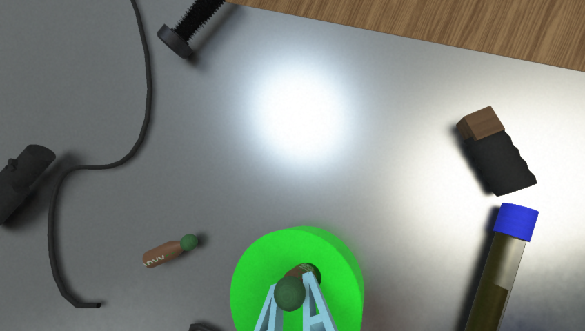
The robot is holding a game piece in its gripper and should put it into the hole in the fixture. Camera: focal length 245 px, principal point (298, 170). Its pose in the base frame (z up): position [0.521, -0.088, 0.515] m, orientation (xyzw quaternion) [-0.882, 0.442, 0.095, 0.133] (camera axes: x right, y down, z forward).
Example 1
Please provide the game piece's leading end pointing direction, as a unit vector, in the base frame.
[-0.16, 0.04, -0.99]
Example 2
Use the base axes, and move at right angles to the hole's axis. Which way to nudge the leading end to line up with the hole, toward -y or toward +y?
-y
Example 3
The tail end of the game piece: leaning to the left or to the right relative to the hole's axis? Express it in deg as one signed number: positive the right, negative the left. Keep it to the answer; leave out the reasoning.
7.2
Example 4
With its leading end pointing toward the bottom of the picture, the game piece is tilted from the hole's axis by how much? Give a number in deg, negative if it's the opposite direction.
5.7
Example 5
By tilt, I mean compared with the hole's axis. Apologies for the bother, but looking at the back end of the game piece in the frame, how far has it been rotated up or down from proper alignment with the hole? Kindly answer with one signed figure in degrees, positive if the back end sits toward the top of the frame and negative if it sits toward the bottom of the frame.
+5.7°
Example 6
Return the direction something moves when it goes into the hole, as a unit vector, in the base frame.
[0.00, 0.00, -1.00]
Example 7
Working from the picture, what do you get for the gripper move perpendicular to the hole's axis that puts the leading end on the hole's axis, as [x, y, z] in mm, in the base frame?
[1.0, -1.5, 0.0]
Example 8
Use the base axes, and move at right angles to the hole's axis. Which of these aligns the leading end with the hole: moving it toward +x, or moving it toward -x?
+x
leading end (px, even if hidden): (303, 276)
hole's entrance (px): (308, 276)
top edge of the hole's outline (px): (307, 262)
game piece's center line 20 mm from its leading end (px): (296, 284)
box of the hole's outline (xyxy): [295, 262, 321, 291]
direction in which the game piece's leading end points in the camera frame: [0.16, 0.25, 0.95]
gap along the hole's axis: 1.1 mm
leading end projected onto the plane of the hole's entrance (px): (304, 276)
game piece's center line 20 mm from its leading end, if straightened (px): (290, 289)
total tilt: 9.2 degrees
